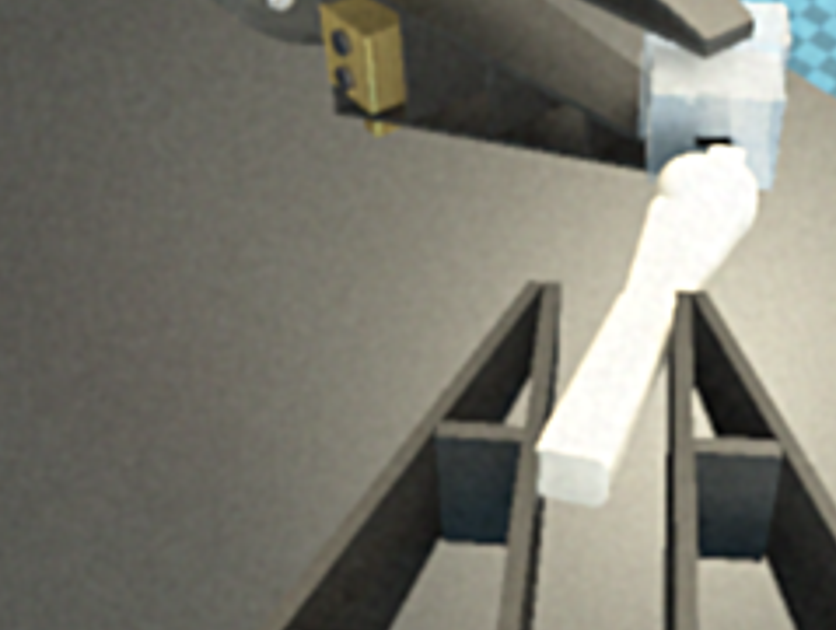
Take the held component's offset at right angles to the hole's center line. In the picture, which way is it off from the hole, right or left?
right

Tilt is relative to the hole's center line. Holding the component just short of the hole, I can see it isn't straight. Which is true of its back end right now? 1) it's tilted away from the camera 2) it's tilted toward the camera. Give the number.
2

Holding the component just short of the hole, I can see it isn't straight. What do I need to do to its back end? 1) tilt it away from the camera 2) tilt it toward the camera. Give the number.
1

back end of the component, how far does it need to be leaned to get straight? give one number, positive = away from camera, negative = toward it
+16.3°

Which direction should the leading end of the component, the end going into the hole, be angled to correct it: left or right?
left

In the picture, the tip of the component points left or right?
right
